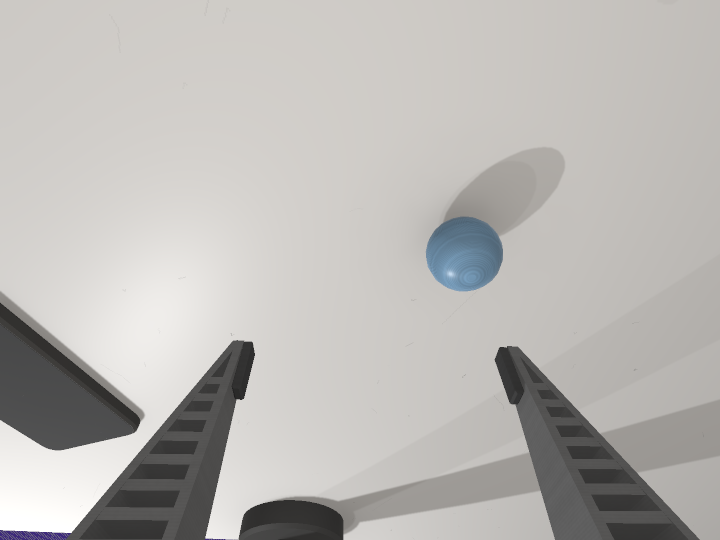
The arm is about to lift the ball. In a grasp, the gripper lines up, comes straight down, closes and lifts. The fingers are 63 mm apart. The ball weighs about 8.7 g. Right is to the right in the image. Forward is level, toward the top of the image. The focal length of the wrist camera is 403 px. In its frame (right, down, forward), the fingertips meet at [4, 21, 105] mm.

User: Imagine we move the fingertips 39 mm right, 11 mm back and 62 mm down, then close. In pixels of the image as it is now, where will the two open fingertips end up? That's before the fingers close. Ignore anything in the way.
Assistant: [387, 246] and [543, 251]

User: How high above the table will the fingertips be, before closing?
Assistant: 17 mm

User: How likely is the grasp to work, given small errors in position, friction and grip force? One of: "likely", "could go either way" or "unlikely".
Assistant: likely

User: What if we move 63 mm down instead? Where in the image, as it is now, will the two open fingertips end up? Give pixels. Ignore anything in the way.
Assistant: [287, 220] and [450, 225]

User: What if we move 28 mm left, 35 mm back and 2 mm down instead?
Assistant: [184, 418] and [384, 421]

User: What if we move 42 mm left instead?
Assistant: [90, 348] and [336, 353]

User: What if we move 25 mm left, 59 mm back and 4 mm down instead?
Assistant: [213, 451] and [390, 453]

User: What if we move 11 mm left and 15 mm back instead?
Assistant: [222, 384] and [445, 388]

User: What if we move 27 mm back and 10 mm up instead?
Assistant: [262, 441] and [486, 443]

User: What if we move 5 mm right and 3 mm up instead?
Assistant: [272, 357] and [520, 362]

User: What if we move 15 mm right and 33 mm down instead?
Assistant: [320, 269] and [513, 274]
